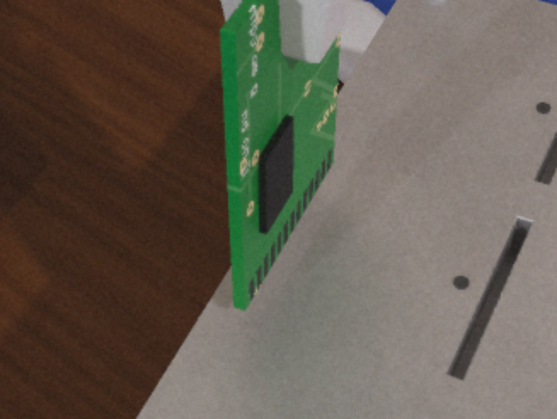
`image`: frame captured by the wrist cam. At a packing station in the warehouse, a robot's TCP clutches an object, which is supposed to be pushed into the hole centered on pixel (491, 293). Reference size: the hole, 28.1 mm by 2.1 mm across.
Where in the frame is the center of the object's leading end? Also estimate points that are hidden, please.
(285, 232)
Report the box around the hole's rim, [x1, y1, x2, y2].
[446, 216, 532, 379]
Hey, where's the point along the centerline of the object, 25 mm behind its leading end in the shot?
(287, 77)
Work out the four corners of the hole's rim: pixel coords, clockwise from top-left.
(517, 216), (532, 221), (463, 379), (446, 373)
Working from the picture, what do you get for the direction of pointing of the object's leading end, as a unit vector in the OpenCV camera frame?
[0.00, 0.57, 0.82]
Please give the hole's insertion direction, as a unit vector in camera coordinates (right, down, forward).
[0.01, 0.57, 0.82]
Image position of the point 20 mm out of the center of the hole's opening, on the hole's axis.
(517, 179)
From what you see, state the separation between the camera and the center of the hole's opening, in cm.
15.2 cm
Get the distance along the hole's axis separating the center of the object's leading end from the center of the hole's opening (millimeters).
3.9 mm
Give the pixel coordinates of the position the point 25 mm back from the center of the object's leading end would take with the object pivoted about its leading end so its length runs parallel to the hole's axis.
(286, 76)
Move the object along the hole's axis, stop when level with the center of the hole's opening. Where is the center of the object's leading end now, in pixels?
(285, 253)
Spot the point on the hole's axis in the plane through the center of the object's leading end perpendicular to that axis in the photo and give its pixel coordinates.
(496, 273)
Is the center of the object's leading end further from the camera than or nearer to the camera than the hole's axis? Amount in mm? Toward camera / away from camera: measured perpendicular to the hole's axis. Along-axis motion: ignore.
Further, 3.3 mm
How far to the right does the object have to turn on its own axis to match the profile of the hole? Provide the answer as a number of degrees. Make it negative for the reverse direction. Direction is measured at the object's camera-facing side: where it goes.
0
